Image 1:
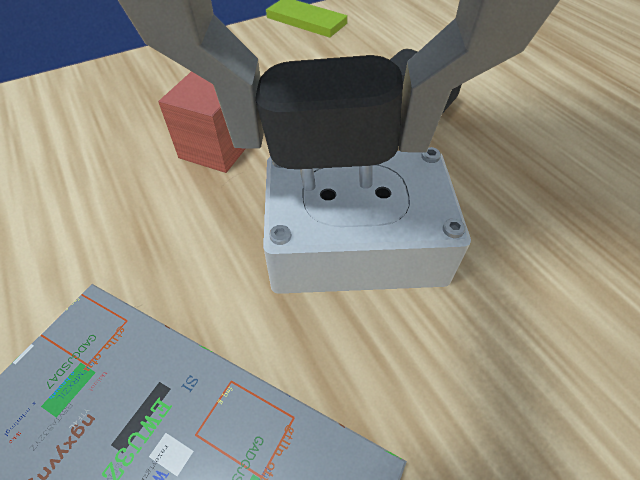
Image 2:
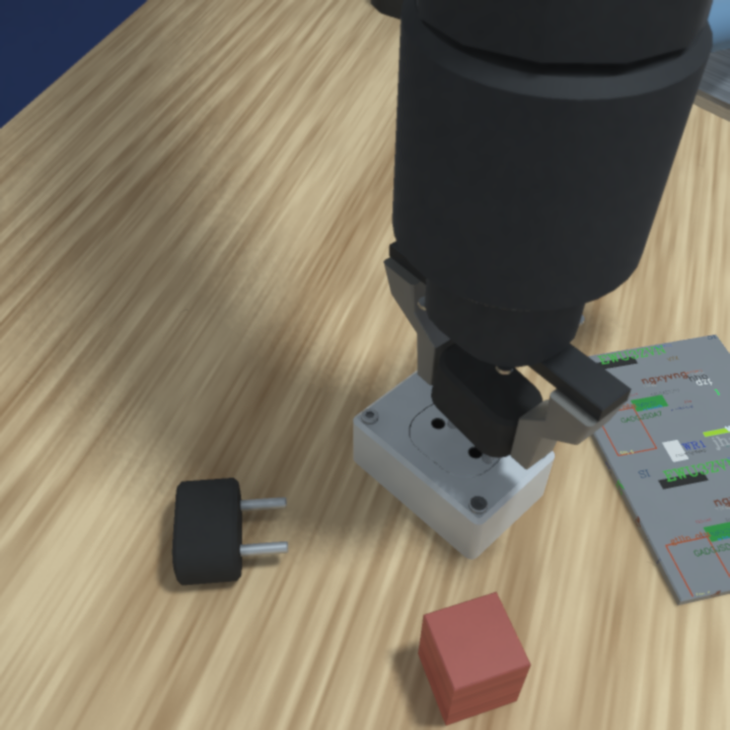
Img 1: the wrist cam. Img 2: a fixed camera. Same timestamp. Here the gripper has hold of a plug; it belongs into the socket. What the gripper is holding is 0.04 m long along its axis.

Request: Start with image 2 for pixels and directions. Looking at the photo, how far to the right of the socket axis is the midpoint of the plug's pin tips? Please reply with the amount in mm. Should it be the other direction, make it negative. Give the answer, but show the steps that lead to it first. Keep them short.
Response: Tip at [469, 442], socket at [456, 437]
Gap along the axis ≈ 3.6 mm
Pushed straight in, it lands at [468, 447]
Its miss has a component of 13.6 px right
Scale that way ≈ 2.66 px/mm
Offset = 13.6 / 2.66 = 5.1 mm
So: 5.1

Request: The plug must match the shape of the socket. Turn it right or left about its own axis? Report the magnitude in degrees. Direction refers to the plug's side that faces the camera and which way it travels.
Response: 5 degrees right

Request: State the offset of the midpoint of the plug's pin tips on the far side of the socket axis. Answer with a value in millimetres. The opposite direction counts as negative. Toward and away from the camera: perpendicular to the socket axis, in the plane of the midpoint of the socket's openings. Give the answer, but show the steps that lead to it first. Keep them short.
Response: Image 2: tip at [469, 442], socket at [456, 437]
Image 1: tip at [337, 186], socket at [355, 193]
Let g be the gap along the axis, d the offset away from image 2's camera, and s the offset to the right in image 2
s ≈ 5.1 mm
In image 2 it looks -0.8 mm out along the axis: 0.61 g + 0.79 d - 0.01 s = -0.8
In image 1 it looks 1.9 mm out along the axis: 0.69 g - 0.52 d - 0.5 s = 1.9
Solving: g = 3.6 mm, d = -3.7 mm
So: -3.7

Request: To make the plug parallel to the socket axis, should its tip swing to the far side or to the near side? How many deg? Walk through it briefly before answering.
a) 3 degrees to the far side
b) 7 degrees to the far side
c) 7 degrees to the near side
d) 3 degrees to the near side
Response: Tip at [469, 442]
30 mm back along its center line: [485, 395]
If it were straight, that would be at [478, 390]
The difference has a component of 3.6 px to the near side
At about 2.19 px/mm, that's 3.6 / 2.19 = 1.6 mm
Its top leans asin(1.6 / 30) = 3° that way, so its tip points to the far side
So: d

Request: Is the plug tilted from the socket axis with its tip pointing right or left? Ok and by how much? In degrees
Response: 5 degrees left

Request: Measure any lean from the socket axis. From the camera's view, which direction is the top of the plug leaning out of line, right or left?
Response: Right

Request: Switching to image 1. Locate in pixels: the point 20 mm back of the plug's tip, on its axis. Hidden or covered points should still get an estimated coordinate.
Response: [333, 139]

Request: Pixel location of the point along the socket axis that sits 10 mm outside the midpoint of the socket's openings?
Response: [357, 172]

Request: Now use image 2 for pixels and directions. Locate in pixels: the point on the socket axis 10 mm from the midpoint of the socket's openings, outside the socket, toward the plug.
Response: [459, 421]

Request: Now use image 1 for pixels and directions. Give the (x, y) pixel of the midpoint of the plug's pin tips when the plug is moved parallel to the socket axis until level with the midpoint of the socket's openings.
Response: [337, 193]

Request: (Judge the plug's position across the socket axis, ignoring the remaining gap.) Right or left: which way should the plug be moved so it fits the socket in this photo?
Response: right

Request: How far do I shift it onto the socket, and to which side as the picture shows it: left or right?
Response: 6.3 mm to the right
